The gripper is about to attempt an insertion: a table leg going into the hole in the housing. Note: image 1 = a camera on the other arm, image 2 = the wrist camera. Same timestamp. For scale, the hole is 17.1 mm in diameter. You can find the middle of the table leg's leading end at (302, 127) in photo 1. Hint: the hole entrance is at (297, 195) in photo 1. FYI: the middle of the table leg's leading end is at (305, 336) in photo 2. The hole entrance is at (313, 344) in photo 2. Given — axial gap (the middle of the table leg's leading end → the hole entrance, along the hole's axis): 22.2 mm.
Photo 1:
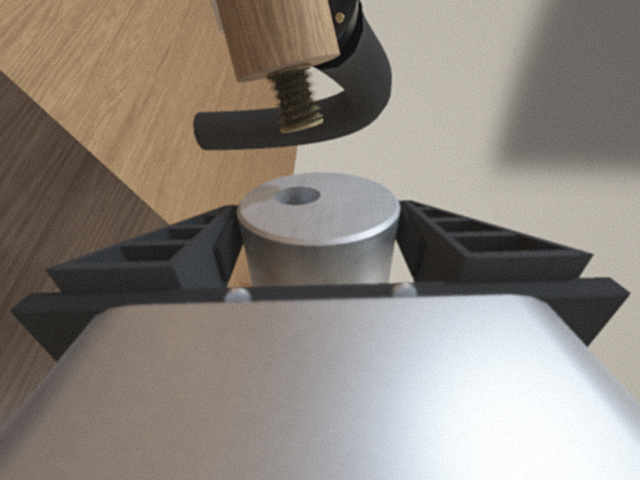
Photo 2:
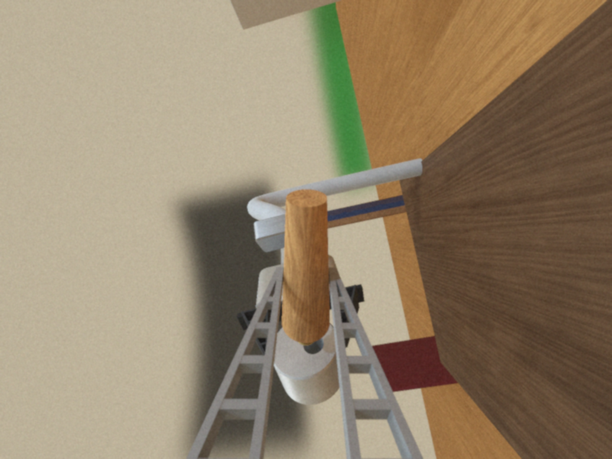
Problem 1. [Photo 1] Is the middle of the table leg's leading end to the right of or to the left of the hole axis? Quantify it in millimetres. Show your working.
Tip at (302, 127), hole at (297, 195)
Gap along the axis ≈ 22.2 mm
Pushed straight in, it lands at (305, 186)
Its miss has a component of 8.2 px right
Scale that way ≈ 2.62 px/mm
Offset = 8.2 / 2.62 = 3.1 mm
Final answer: right, 3.1 mm
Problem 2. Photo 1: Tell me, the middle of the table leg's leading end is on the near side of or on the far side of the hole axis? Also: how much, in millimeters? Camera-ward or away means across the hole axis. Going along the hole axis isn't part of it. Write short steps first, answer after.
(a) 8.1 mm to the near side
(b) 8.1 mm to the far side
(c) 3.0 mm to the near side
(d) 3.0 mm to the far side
Photo 1: tip at (302, 127), hole at (297, 195)
Photo 2: tip at (305, 336), hole at (313, 344)
Let g be the gap along the axis, d the offset away from photo 1's camera, and s the offset to the right in photo 1
s ≈ 3.1 mm
In photo 1 it looks 23.6 mm out along the axis: 0.92 g + 0.4 d - 0.01 s = 23.6
In photo 2 it looks 7.0 mm out along the axis: 0.6 g - 0.8 d + 0.06 s = 7.0
Solving: g = 22.2 mm, d = 8.1 mm
Final answer: b
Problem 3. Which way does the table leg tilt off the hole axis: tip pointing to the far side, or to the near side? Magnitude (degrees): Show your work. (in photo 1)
If it were straight, the table leg would be seen about 79° from end-on
It's seen about 85° from end-on
Its back end leans 85 - 79 = 6° to the far side, so its tip points to the near side
Final answer: near side, 6 degrees
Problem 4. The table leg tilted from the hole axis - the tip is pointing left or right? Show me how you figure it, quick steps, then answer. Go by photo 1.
Tip at (302, 127)
30 mm back along its center line: (277, 23)
If it were straight, that would be at (296, 19)
The difference has a component of 20.0 px left
At about 3.36 px/mm, that's 20.0 / 3.36 = 6.0 mm
Its back end leans asin(6.0 / 30) = 12° that way, so its tip points right
Final answer: right
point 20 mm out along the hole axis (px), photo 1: (293, 139)
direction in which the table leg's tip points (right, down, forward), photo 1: [0.23, 0.86, 0.46]
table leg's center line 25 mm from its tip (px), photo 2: (305, 314)
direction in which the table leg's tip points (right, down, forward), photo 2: [-0.01, 0.84, 0.53]
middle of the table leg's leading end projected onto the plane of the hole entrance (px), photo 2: (311, 354)
